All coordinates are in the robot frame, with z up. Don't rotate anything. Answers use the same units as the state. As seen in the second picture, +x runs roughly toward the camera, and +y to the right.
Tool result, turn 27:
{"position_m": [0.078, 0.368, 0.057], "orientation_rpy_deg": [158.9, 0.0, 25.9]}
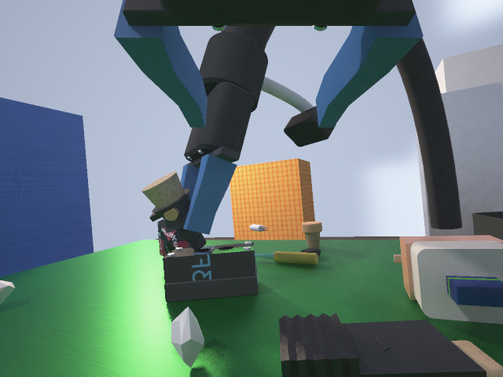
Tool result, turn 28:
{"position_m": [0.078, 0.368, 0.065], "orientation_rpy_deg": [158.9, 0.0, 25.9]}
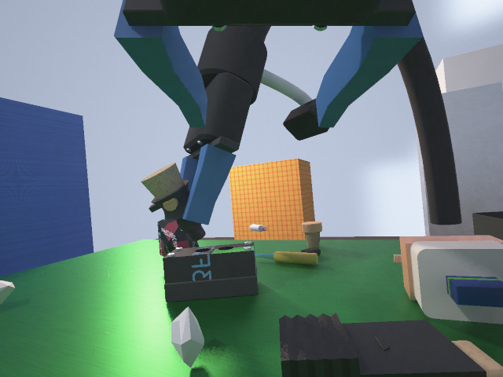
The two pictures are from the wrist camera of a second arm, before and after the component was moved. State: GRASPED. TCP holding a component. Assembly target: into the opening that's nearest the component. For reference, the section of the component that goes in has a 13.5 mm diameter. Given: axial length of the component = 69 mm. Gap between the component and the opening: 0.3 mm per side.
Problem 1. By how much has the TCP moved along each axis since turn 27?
[0.000, 0.000, 0.008]
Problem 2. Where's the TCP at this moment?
[0.078, 0.368, 0.065]
